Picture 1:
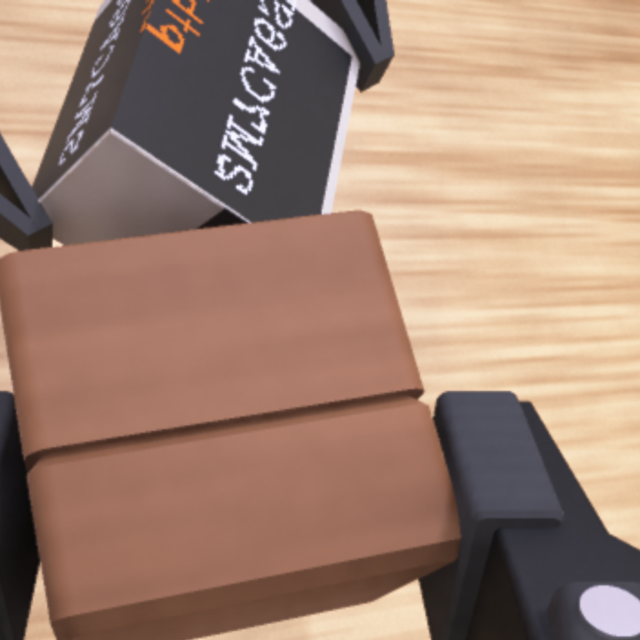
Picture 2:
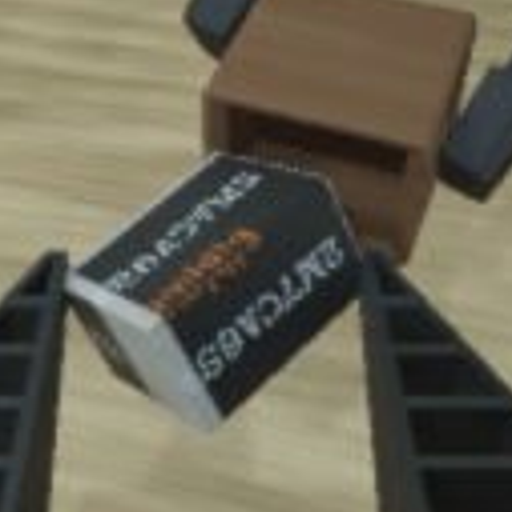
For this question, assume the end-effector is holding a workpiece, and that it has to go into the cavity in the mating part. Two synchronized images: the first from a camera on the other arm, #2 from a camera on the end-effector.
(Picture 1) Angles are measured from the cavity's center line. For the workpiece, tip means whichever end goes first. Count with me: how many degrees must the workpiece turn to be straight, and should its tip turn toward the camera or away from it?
11 degrees, away from the camera.
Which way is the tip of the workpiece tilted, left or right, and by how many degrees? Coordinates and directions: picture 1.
Left, 23 degrees
